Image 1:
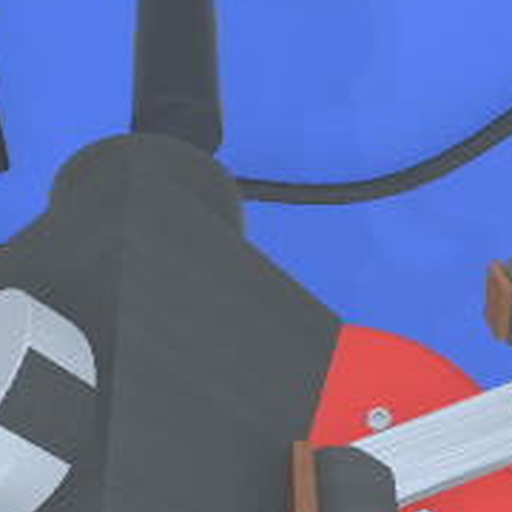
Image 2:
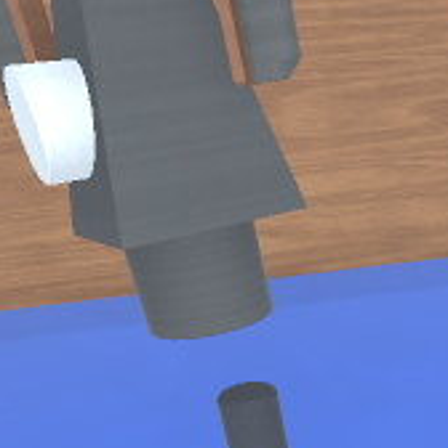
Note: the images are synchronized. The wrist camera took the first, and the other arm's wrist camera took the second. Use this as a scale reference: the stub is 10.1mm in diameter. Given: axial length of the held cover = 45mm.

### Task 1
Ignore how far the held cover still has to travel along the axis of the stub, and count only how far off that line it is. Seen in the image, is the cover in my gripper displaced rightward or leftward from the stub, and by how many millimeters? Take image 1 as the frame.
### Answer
Leftward, 2.9 mm
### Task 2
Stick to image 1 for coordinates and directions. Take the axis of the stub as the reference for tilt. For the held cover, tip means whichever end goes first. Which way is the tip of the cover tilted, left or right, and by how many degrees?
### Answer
Right, 2 degrees
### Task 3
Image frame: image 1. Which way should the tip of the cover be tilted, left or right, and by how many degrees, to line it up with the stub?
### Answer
Left, 2 degrees
